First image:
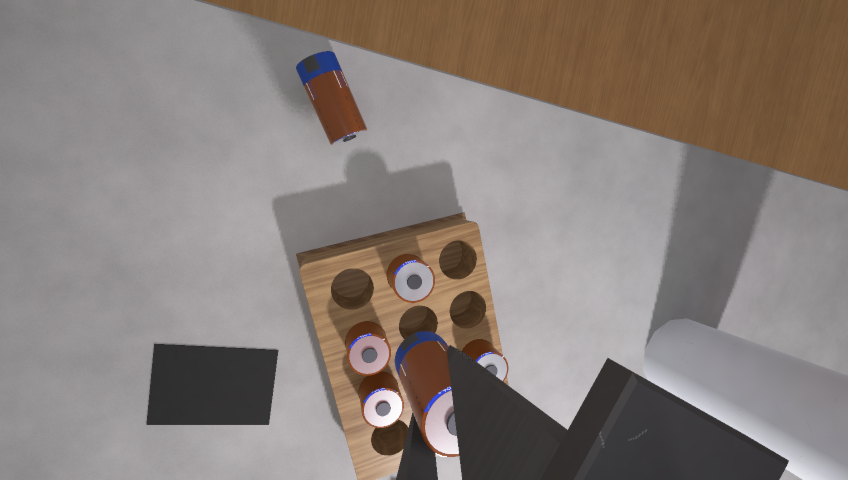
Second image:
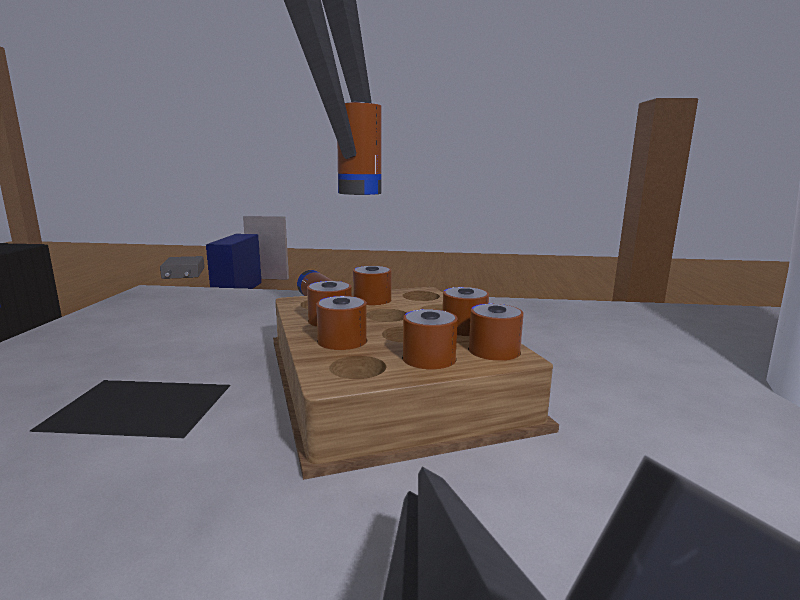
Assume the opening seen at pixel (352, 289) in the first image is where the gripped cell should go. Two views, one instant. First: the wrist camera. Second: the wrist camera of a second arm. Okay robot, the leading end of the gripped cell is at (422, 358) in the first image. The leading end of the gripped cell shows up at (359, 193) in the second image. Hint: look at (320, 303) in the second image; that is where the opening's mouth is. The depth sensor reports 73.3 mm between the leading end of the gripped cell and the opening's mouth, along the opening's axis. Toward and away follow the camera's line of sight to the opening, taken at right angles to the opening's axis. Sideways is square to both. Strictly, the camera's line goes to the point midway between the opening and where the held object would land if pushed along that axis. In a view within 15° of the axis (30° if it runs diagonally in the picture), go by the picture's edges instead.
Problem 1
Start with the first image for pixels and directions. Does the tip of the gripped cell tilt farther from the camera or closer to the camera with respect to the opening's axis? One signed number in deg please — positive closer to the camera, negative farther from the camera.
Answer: -0.3
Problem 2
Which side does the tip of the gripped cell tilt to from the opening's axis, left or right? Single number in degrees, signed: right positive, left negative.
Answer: -0.3
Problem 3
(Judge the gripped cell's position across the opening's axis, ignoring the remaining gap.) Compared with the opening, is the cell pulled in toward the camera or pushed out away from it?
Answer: Pushed out
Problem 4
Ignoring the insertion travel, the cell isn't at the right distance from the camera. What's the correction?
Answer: Bring it closer to the camera.
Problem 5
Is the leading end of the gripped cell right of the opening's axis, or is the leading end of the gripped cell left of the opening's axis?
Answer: right
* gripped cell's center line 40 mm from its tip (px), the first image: (449, 405)
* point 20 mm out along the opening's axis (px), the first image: (354, 297)
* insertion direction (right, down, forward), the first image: [-0.24, -0.12, 0.96]
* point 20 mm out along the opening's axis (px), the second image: (319, 274)
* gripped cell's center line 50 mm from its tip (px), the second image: (359, 104)
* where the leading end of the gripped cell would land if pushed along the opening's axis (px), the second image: (361, 310)
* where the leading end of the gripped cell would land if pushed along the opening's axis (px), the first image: (394, 309)
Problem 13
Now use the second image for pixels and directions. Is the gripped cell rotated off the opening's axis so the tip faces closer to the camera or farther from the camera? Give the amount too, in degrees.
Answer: closer, 0.4°
